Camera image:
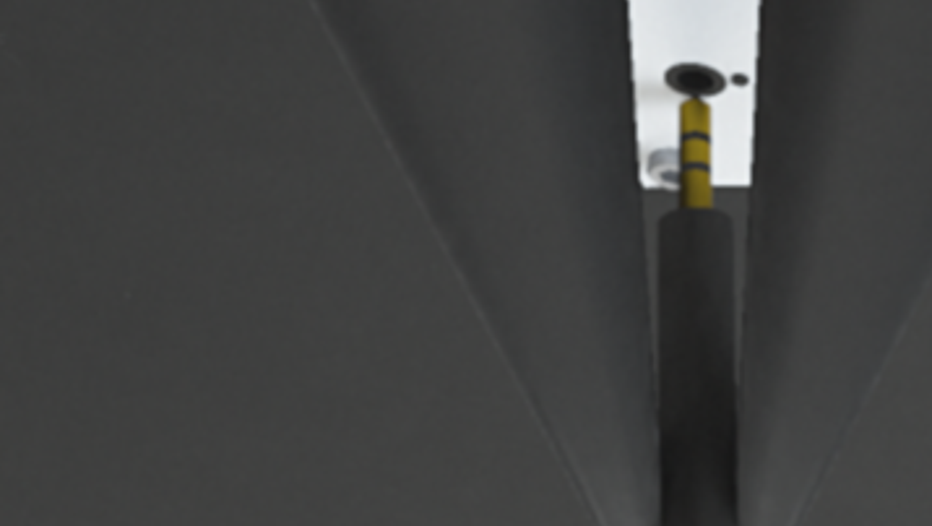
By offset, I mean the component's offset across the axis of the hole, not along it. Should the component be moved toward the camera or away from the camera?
toward the camera
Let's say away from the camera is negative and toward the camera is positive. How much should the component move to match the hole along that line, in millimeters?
+3 mm
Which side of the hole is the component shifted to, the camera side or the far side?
The far side, 3 mm.
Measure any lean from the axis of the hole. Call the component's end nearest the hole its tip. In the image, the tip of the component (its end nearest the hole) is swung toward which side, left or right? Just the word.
left
